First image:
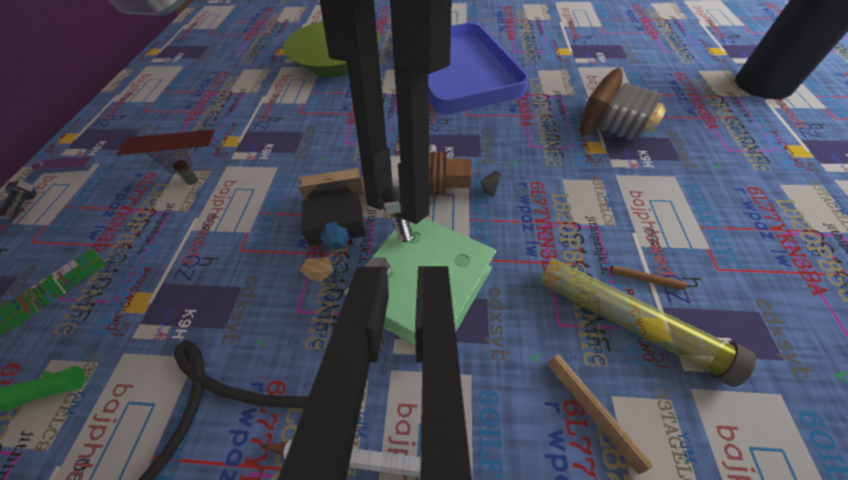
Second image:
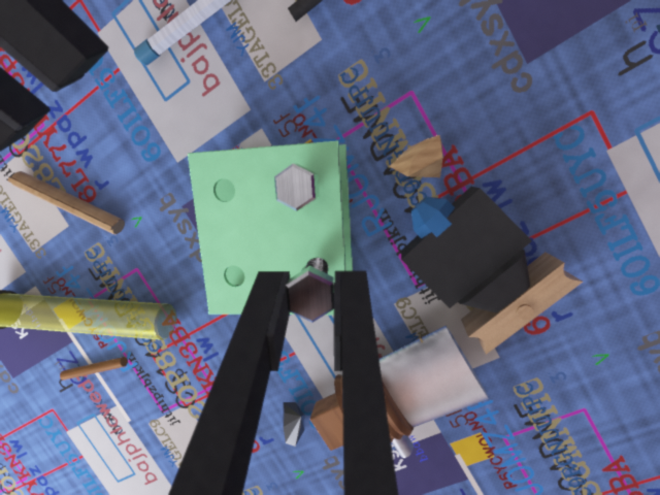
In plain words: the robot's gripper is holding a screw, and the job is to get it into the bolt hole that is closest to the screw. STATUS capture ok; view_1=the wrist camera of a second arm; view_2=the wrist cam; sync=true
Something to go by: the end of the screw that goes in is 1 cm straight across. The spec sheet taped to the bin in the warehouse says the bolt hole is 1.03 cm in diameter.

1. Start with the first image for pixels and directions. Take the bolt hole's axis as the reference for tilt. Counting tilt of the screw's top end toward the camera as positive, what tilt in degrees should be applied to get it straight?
5°
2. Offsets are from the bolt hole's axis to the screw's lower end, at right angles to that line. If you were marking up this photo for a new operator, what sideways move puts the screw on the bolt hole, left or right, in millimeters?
Right, 5 mm
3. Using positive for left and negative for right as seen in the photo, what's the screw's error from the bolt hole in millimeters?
+5 mm
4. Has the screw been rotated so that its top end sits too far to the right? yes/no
no
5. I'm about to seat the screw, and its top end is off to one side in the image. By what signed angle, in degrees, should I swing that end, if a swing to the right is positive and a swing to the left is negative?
7°
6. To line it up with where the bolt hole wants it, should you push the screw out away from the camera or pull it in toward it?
Push out
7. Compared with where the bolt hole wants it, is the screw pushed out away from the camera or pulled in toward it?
Pulled in
